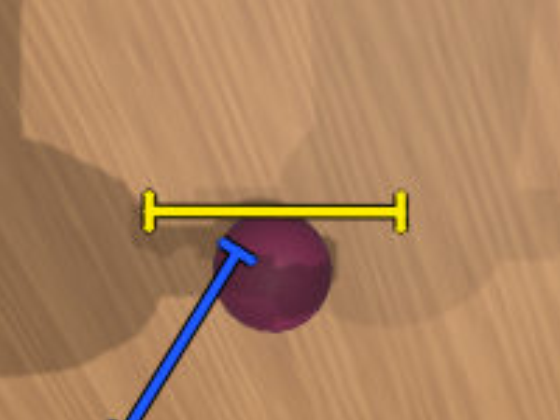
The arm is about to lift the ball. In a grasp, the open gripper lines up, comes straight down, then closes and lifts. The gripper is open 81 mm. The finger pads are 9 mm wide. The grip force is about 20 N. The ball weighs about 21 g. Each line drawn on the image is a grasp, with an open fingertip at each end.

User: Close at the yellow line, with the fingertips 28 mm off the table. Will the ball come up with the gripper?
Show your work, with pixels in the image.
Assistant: Open fingertips: (149, 211) and (400, 212)
Way in: clear.
The fingers overlap it by 2 mm from their tips.
They only catch its edge, so the first finger pushes it aside.
Answer: No
